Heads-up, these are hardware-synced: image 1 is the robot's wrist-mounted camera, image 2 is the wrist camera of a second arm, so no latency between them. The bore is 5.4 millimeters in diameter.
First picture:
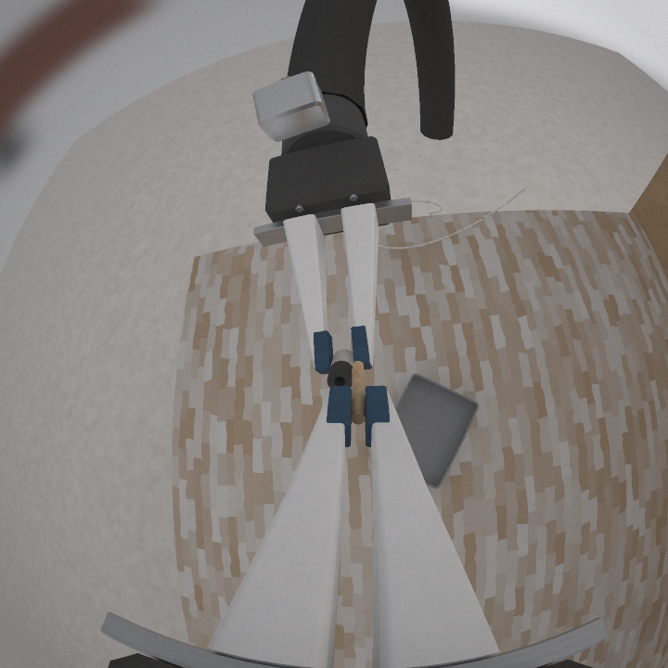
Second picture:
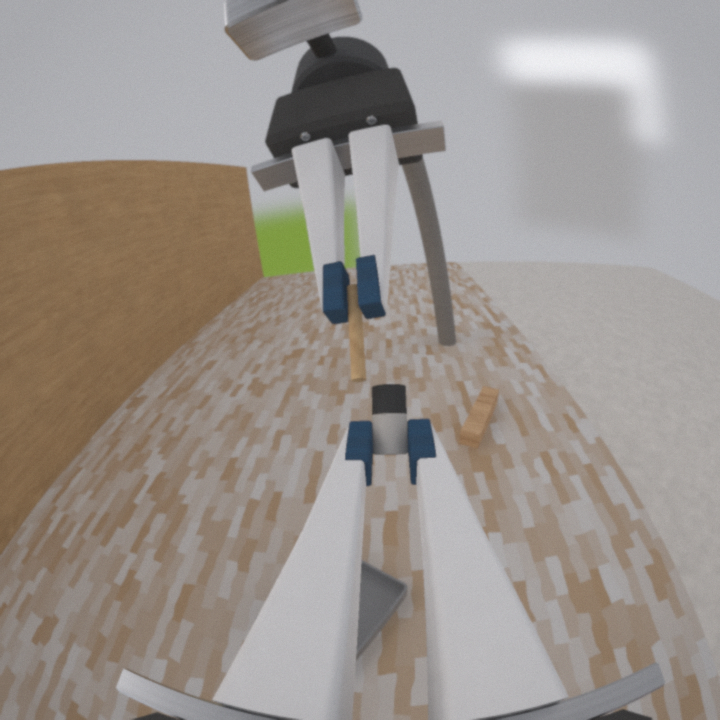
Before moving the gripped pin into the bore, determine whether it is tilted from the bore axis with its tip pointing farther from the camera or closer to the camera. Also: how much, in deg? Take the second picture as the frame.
Closer, 5°

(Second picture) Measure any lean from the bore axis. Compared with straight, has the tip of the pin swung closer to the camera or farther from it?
closer

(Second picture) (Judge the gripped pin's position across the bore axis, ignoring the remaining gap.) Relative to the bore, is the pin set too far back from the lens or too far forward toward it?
Too far forward toward the lens, 7 mm.

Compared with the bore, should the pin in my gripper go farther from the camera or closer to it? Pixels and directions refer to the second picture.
It should go farther from the camera.

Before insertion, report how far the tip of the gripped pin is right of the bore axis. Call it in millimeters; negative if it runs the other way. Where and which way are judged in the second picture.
-10

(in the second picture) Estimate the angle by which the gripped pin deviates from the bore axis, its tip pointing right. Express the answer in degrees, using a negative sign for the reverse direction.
2

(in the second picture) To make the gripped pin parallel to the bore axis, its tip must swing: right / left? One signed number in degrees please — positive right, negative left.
-2
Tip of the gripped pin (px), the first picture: (358, 365)
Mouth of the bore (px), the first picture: (339, 381)
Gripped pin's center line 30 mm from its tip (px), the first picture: (358, 407)
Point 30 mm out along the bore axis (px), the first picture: (331, 419)
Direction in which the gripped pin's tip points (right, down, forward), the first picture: [0.06, -0.44, 0.90]
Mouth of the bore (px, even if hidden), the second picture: (388, 386)
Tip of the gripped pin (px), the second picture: (358, 380)
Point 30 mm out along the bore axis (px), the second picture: (385, 308)
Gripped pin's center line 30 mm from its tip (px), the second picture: (354, 302)
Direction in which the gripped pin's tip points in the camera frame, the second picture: [0.05, 0.94, -0.33]
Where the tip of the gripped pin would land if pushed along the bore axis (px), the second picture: (358, 383)
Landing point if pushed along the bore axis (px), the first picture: (358, 364)

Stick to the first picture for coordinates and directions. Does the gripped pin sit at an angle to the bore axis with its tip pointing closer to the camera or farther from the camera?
Closer

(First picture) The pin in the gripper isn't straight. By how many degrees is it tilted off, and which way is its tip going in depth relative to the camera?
4°, tip toward the camera
